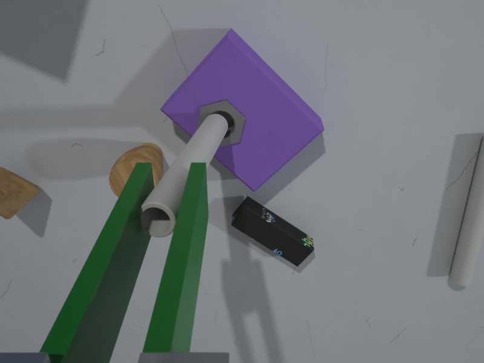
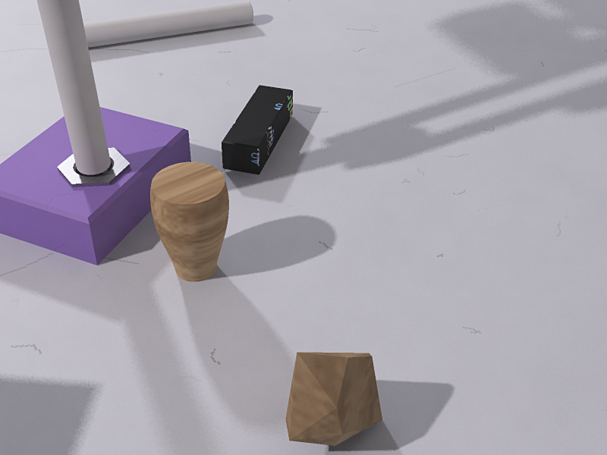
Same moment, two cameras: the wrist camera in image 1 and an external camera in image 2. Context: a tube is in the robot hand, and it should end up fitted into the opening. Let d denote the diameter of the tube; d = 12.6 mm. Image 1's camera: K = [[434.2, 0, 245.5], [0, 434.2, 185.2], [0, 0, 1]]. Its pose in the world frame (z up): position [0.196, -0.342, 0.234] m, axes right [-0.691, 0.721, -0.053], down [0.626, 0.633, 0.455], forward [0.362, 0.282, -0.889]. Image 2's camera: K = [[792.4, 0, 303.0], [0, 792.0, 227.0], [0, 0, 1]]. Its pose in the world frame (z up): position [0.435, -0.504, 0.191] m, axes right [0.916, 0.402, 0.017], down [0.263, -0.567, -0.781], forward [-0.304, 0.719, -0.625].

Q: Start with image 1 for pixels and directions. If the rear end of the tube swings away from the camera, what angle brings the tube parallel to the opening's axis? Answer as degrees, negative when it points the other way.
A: 0
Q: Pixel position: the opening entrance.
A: [220, 124]
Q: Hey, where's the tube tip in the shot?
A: [215, 125]
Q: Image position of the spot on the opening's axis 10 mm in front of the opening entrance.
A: [218, 131]
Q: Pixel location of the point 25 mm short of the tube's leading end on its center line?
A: [205, 142]
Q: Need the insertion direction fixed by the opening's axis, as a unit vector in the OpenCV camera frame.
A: [0.05, -0.46, 0.89]
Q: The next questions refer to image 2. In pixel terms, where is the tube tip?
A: [93, 164]
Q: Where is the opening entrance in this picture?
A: [93, 165]
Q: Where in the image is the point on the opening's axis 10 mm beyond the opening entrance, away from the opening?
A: [89, 142]
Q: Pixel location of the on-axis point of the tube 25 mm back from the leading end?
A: [81, 108]
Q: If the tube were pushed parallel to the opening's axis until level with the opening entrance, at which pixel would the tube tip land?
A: [94, 168]
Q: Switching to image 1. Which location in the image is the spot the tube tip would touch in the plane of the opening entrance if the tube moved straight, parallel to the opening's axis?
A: [216, 124]
